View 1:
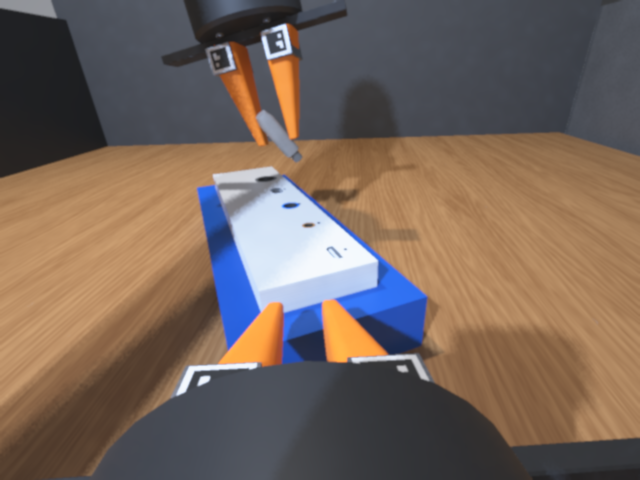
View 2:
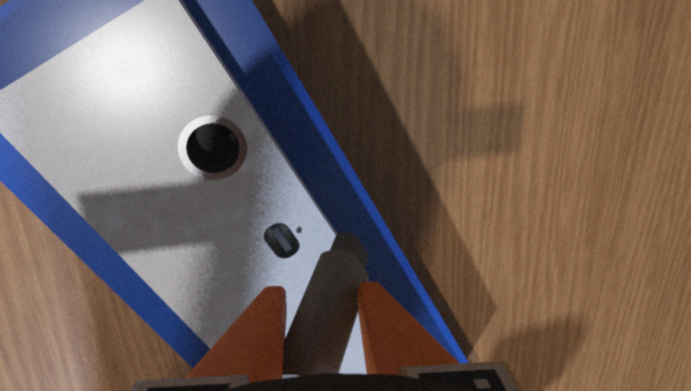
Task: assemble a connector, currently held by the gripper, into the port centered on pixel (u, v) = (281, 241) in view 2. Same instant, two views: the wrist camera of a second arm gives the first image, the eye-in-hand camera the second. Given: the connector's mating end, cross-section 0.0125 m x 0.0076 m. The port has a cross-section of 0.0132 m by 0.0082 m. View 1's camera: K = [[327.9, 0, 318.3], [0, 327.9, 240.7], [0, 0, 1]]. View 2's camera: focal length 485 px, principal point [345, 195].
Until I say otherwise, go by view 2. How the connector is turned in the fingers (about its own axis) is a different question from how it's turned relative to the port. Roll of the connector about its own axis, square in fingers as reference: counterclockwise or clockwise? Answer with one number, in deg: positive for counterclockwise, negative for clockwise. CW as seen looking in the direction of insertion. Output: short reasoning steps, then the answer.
Across its tip, its midline runs from [341, 248] to [362, 244]
Square in the fingers, that would run from [340, 243] to [364, 249]
So it's rolled about 31° counterclockwise
So: 31
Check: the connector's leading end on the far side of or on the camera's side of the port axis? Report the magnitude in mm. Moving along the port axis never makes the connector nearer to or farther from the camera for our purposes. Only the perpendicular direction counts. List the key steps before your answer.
View 2: tip at [352, 246], port at [281, 241]
View 1: tip at [297, 158], port at [276, 190]
Let g be the gap along the axis, d the offset away from view 2's camera, and s the offset to the right in view 2
s ≈ 20.1 mm
In view 2 it looks 7.4 mm out along the axis: 0.48 g + 0.87 d - 0.11 s = 7.4
In view 1 it looks 24.3 mm out along the axis: 0.95 g - 0.3 d + 0.01 s = 24.3
Solving: g = 24.6 mm, d = -2.5 mm
So: Camera's side, 2.5 mm
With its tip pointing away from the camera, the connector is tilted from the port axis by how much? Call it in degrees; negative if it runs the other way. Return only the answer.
-12
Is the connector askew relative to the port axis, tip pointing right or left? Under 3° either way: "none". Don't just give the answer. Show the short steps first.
Tip at [352, 246]
30 mm back along its center line: [320, 332]
If it were straight, that would be at [383, 303]
The difference has a component of 68.7 px left
At about 4.0 px/mm, that's 68.7 / 4.0 = 17.2 mm
Its back end leans asin(17.2 / 30) = 35° that way, so its tip points right
So: Right
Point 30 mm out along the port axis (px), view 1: [272, 154]
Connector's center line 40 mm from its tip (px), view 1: [265, 119]
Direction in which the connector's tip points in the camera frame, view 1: [0.57, 0.57, 0.59]
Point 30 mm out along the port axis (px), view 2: [295, 288]
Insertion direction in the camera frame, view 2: [-0.25, -0.38, 0.89]
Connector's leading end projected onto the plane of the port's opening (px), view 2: [333, 213]
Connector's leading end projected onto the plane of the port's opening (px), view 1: [300, 187]
